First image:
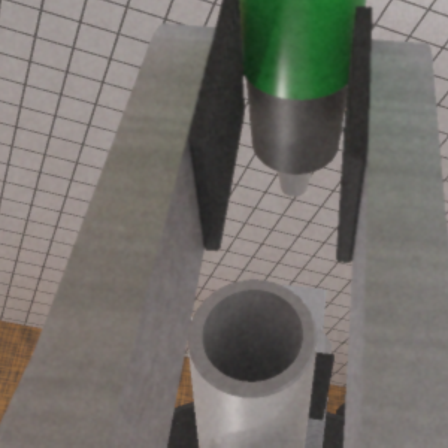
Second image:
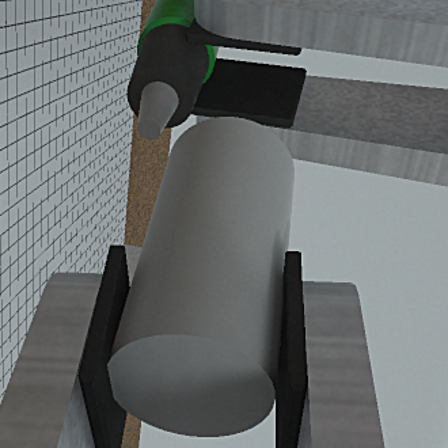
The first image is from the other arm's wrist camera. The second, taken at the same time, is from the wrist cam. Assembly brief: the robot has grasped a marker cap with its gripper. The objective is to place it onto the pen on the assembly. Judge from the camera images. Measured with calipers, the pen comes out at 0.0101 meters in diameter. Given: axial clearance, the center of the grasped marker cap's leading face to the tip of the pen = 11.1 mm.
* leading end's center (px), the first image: (252, 333)
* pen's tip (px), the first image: (294, 185)
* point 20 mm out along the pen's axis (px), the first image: (290, 285)
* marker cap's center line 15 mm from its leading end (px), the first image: (252, 396)
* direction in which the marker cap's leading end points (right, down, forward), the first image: [0.05, -0.74, -0.67]
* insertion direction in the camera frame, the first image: [0.03, -0.73, -0.68]
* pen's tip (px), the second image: (148, 129)
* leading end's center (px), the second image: (231, 171)
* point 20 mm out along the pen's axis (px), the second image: (110, 235)
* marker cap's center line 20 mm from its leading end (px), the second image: (206, 301)
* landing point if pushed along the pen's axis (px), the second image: (243, 116)
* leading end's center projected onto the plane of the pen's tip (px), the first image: (251, 276)

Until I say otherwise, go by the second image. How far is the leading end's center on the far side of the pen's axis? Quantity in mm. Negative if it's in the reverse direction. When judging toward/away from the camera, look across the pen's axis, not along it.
-6.1

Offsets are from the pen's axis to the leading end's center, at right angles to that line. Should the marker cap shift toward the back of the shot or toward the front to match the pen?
Toward the back

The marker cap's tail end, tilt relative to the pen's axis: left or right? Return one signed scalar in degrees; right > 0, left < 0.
0.6

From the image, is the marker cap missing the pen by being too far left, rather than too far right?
No

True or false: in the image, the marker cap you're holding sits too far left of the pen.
False

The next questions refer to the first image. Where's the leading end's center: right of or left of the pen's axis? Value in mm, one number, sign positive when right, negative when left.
-4.4

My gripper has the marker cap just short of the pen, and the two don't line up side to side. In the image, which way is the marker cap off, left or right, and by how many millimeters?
Left, 4.4 mm
